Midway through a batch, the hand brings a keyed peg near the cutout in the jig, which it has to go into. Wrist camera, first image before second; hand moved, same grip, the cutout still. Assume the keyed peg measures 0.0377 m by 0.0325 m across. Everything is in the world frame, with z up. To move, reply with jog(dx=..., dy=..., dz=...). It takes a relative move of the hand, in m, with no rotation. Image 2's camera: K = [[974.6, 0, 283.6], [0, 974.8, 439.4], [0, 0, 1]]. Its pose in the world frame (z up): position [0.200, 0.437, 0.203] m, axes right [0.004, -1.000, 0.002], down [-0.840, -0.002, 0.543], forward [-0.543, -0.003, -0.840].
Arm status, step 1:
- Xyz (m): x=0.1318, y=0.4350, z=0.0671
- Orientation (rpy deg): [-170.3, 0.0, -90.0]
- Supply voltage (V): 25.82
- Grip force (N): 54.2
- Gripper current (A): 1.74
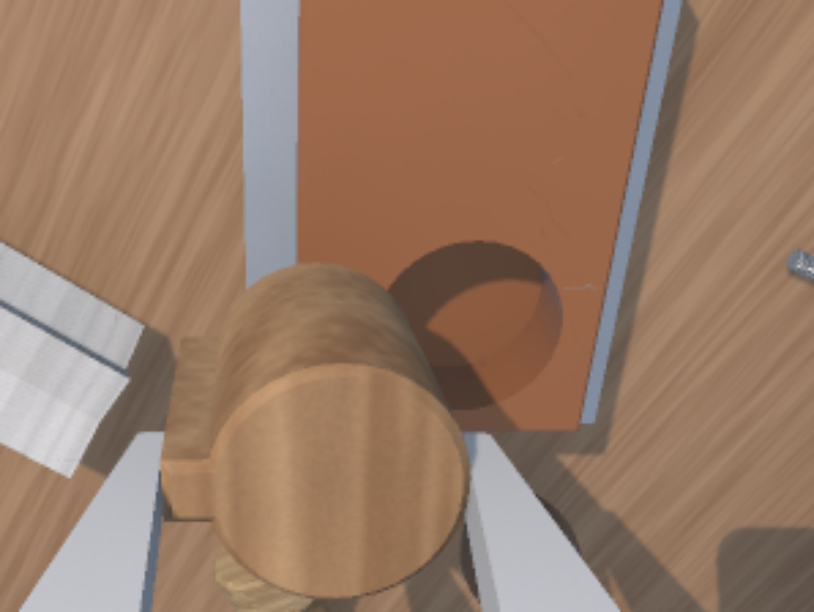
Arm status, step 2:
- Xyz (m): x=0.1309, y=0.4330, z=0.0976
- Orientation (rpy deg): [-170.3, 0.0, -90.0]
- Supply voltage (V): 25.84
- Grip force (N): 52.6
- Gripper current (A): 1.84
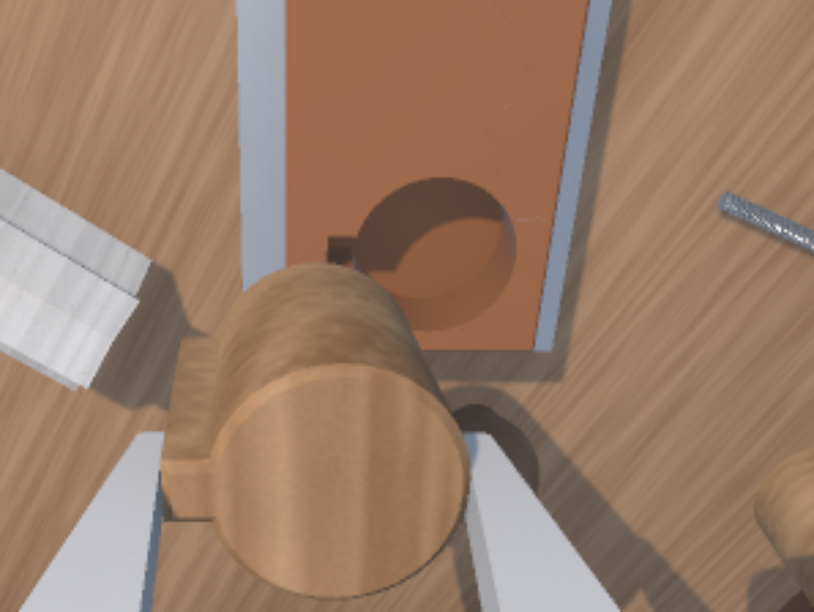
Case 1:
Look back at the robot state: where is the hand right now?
x=0.1309, y=0.4330, z=0.0976

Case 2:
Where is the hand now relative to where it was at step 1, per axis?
x=-0.0009, y=-0.0020, z=0.0305

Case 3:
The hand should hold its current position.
jog(dx=0.0000, dy=0.0000, dz=0.0000)
